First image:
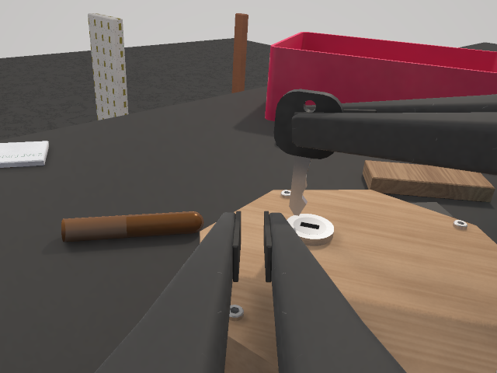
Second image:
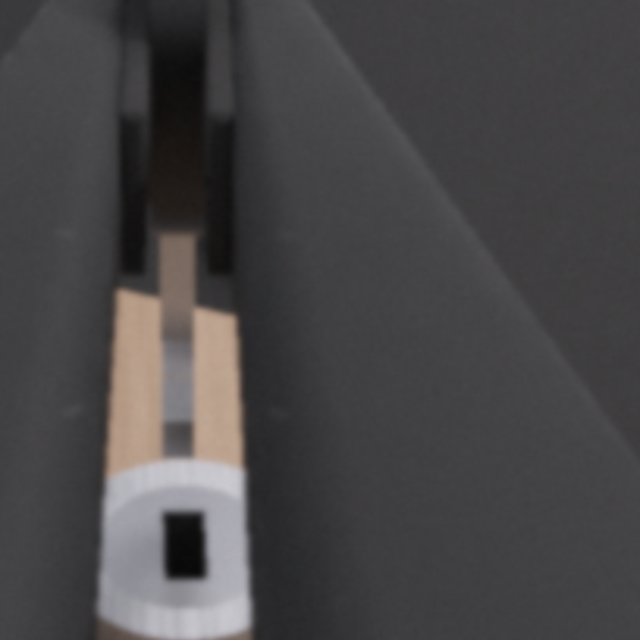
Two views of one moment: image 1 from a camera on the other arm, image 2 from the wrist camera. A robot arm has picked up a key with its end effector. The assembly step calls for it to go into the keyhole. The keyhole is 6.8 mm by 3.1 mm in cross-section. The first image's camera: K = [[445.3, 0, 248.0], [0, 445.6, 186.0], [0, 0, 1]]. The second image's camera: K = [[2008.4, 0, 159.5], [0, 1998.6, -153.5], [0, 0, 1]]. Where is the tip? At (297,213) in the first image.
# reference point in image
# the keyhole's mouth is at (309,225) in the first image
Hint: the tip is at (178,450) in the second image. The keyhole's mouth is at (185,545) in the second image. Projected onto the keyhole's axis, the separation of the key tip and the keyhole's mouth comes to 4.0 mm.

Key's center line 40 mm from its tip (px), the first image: (310,105)
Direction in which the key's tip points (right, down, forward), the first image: [-0.06, 0.90, 0.44]
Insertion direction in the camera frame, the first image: [-0.06, 0.90, 0.44]
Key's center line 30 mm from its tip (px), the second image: (177,89)
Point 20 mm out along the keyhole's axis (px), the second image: (185,312)
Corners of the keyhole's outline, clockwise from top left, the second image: (161,511), (205,510), (209,580), (164,581)
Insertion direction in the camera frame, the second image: [0.00, 0.91, 0.41]
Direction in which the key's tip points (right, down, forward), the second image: [0.00, 0.91, 0.41]
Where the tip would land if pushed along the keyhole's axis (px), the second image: (178,494)
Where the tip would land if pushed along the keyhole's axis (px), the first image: (295,223)
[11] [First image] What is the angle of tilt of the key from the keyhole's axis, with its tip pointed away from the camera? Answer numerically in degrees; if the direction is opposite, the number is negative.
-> 0.0
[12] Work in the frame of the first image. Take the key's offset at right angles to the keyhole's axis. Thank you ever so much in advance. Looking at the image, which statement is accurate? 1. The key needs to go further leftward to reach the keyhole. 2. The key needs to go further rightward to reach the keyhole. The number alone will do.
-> 2
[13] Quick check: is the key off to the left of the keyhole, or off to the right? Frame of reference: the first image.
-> It's off to the left.
